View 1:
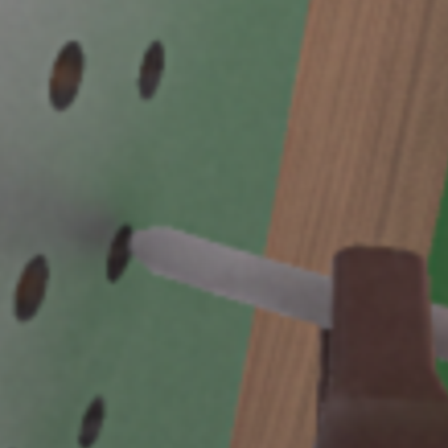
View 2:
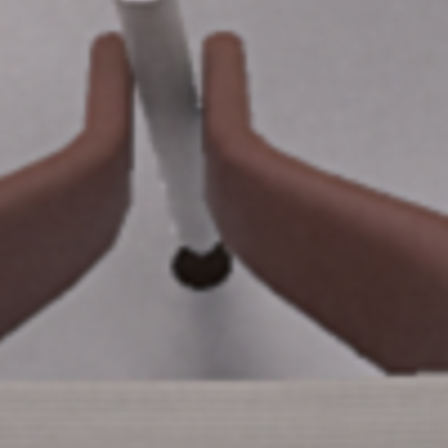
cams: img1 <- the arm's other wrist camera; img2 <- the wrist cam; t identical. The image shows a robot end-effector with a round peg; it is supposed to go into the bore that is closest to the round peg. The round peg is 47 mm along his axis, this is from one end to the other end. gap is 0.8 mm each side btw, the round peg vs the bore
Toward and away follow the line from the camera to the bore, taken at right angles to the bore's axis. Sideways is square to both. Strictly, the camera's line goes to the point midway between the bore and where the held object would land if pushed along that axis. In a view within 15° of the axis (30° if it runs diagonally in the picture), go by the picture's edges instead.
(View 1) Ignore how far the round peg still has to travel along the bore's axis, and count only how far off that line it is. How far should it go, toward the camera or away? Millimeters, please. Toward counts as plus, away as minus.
+2 mm

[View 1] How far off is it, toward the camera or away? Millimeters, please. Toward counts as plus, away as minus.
-2 mm

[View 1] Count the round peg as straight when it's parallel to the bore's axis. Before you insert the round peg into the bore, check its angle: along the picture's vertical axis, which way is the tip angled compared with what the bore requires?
Up

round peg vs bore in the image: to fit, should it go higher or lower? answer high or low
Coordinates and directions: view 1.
low

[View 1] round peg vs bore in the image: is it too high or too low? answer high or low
high

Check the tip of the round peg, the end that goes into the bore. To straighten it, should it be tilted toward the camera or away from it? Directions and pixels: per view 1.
Toward the camera
